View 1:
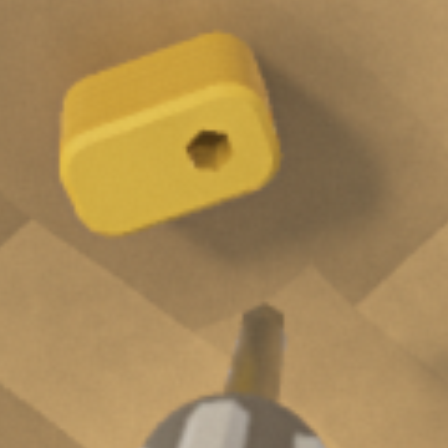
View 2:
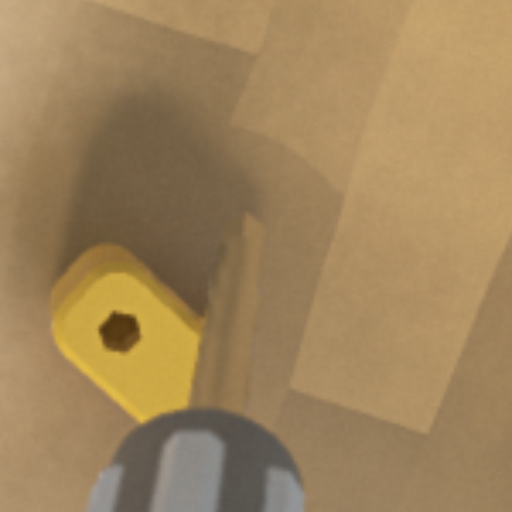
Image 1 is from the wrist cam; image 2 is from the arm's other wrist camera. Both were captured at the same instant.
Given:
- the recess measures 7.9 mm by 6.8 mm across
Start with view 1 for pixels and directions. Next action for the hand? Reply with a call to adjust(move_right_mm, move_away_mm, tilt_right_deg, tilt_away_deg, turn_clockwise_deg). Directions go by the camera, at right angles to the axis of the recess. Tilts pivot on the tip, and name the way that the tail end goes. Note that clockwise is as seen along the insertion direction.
adjust(-4.1, -26.3, 5, 20, -21)
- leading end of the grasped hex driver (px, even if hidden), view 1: x=264, y=324
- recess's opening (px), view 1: x=209, y=150
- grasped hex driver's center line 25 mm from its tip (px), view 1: x=256, y=366
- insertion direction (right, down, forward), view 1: [-0.07, -0.50, 0.86]
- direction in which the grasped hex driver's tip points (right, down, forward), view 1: [0.07, -0.20, 0.98]
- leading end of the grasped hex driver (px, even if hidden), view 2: x=243, y=232
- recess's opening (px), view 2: x=120, y=332
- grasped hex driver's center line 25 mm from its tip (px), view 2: x=233, y=299
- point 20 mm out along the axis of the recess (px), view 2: x=130, y=358
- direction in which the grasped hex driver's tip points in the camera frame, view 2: [0.11, -0.53, 0.84]
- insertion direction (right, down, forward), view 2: [-0.12, -0.28, 0.95]
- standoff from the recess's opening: 11.9 mm
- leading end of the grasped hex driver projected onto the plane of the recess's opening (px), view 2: x=231, y=223
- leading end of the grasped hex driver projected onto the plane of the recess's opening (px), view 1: x=257, y=286

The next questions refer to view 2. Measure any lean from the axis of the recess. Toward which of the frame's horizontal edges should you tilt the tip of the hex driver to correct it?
Toward the bottom edge

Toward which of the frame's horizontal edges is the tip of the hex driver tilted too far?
Toward the top edge
